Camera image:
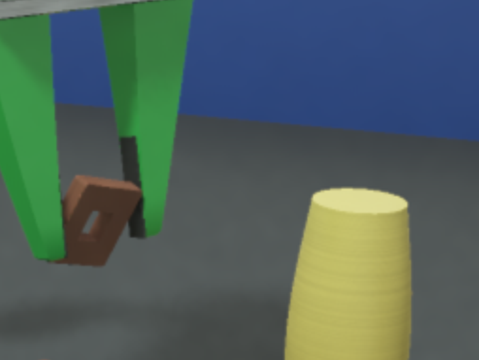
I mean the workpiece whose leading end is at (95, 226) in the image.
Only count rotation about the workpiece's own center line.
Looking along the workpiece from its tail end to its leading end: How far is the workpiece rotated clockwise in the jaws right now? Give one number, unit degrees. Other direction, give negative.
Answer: -16
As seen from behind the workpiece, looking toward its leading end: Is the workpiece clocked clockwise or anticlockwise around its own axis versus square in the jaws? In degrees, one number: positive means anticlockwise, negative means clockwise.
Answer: 16
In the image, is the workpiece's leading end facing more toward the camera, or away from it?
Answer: Toward
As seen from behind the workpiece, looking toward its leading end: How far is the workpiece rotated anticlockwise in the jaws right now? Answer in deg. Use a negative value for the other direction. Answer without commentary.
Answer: 16
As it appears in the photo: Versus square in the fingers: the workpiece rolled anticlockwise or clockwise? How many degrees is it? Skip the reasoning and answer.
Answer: 16° clockwise
